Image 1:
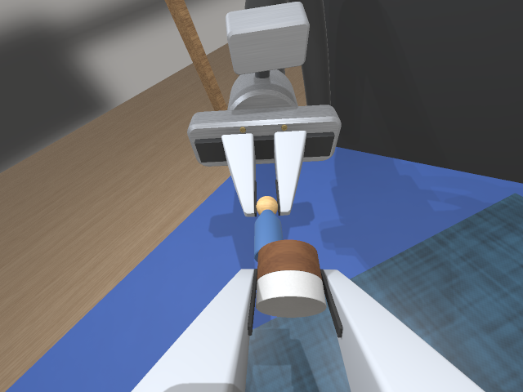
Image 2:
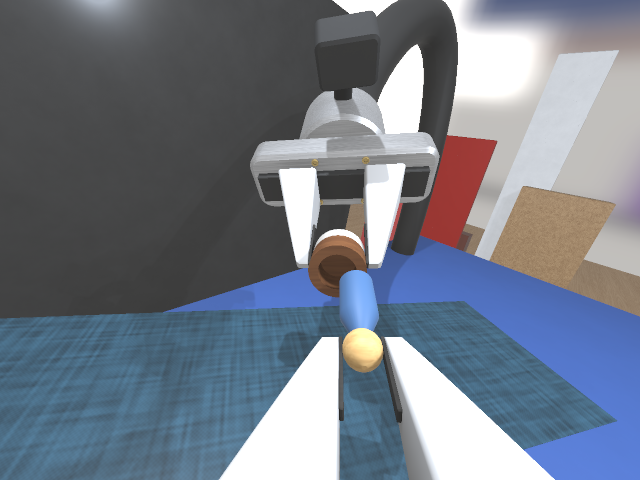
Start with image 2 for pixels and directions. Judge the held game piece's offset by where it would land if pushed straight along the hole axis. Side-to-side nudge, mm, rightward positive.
-9 mm
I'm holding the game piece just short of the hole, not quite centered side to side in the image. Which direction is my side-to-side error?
Rightward.
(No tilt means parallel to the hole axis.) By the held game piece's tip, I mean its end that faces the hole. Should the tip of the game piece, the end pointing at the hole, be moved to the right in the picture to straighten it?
Yes
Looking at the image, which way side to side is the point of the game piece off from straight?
Left
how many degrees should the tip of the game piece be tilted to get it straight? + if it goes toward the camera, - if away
-6°
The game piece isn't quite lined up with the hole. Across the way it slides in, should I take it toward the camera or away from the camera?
toward
